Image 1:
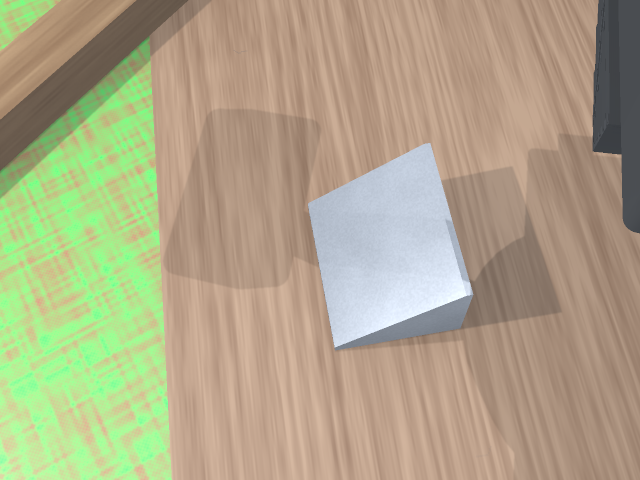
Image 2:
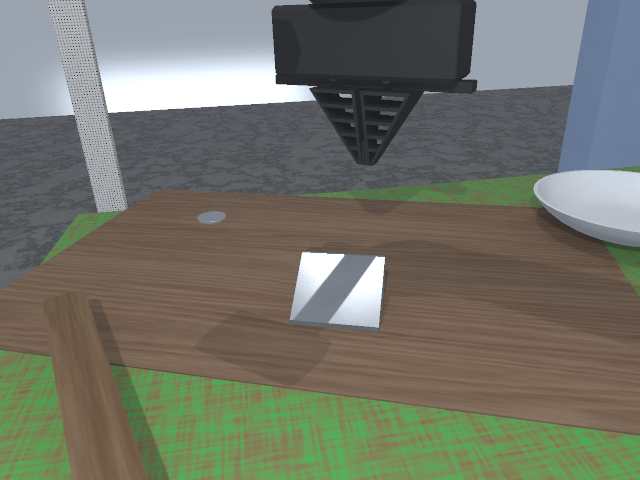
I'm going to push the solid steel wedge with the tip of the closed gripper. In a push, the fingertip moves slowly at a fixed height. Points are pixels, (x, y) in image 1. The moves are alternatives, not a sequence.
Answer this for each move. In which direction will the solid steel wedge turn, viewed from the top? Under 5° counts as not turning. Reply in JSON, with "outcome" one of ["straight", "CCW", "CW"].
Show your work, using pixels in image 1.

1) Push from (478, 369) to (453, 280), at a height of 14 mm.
Center of mass: (398, 249)
Looking along the push, its line passes 14 mm right of the center of mass.
Pushing on the right turns it counterclockwise.
Answer: {"outcome": "CCW"}

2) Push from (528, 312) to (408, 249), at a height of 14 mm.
Center of mass: (398, 249)
The line of the push goes through the center of mass.
The fingertip meets that side 41° from head-on, so it slides along it, and the force ends up left of the center of mass.
That turns it clockwise.
Answer: {"outcome": "CW"}

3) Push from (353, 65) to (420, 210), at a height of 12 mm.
Center of mass: (398, 249)
Looking along the push, its line passes 11 mm left of the center of mass.
Pushing on the left turns it clockwise.
Answer: {"outcome": "CW"}

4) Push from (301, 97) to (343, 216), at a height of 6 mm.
Center of mass: (398, 249)
Looking along the push, its line passes 13 mm right of the center of mass.
Pushing on the right turns it counterclockwise.
Answer: {"outcome": "CCW"}

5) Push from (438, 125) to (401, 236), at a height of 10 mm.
Center of mass: (398, 249)
Looking along the push, its line passes 1 mm right of the center of mass.
That leaves almost no lever to turn it.
Answer: {"outcome": "straight"}
